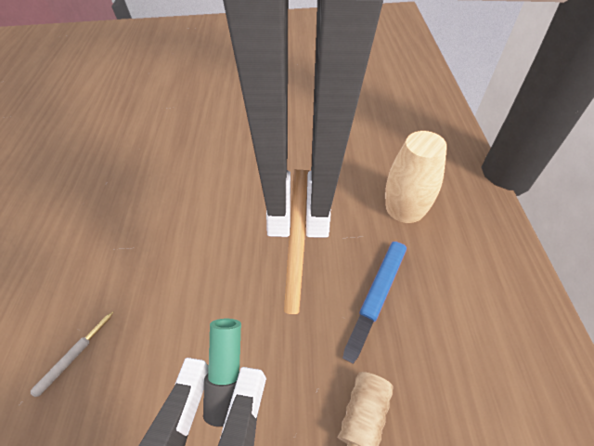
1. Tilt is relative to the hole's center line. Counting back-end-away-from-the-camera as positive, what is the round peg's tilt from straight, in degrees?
-4 degrees

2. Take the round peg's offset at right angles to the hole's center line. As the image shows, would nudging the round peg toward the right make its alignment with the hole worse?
Yes

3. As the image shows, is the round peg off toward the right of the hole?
Yes

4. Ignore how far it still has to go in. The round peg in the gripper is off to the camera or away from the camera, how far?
Away from the camera, 5 mm.
